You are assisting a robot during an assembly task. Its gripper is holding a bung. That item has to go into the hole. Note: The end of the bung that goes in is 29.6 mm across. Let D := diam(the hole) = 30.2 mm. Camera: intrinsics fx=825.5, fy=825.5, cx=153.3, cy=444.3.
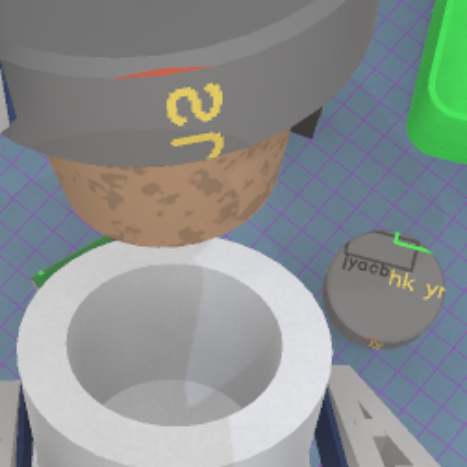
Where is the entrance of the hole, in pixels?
(174, 339)

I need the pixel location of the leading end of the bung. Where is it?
(169, 165)

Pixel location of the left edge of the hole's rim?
(66, 336)

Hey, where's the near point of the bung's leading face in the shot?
(168, 247)

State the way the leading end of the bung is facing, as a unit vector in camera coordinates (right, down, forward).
[0.09, 0.48, 0.87]

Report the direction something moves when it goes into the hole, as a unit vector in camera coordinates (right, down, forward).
[0.00, 0.57, 0.82]

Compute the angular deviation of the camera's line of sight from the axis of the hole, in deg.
42

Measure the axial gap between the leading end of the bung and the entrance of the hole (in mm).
26

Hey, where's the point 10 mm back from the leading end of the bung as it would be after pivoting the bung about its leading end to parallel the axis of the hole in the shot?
(171, 85)

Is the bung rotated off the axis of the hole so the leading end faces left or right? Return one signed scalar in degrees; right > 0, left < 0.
5

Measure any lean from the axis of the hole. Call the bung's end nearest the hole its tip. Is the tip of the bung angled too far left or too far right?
Too far right

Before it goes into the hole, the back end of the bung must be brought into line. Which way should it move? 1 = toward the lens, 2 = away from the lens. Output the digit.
2

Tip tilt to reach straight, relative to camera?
6° toward the camera.

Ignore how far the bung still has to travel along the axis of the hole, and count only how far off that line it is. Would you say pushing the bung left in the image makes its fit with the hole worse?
Yes

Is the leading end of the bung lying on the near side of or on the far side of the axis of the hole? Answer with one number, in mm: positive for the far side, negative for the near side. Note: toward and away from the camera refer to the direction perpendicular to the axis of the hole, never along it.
3

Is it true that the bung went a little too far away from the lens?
Yes
